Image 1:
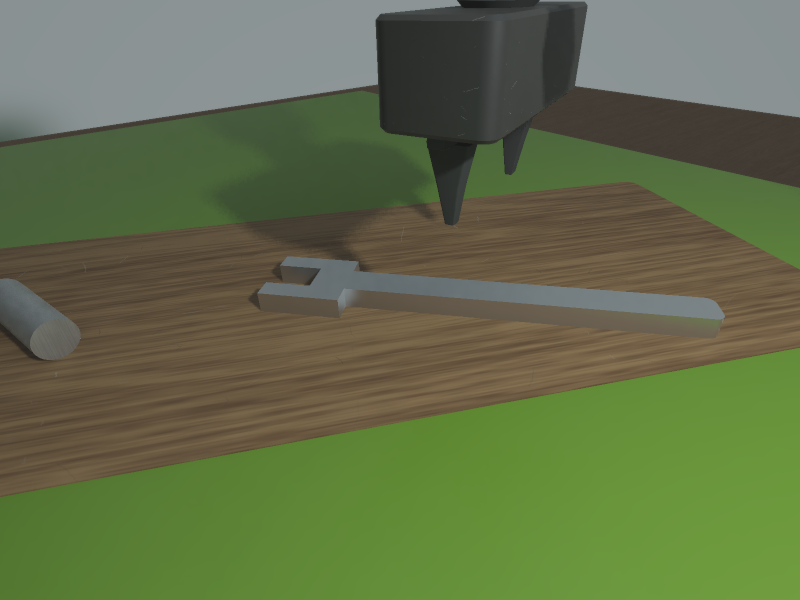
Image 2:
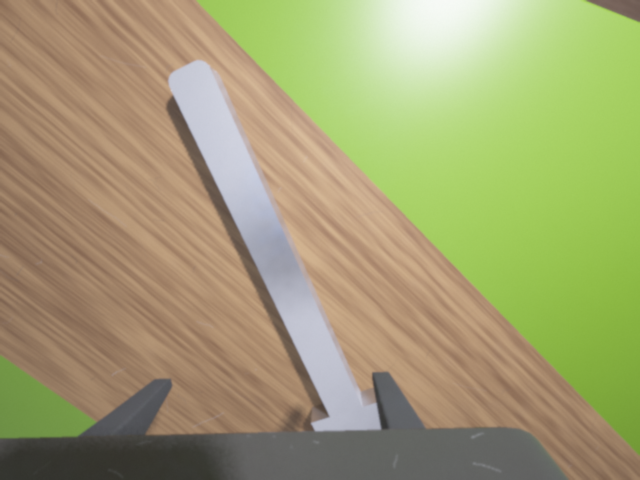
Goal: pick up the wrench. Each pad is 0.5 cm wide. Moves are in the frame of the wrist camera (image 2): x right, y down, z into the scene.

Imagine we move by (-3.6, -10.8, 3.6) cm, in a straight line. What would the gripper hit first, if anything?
Nothing
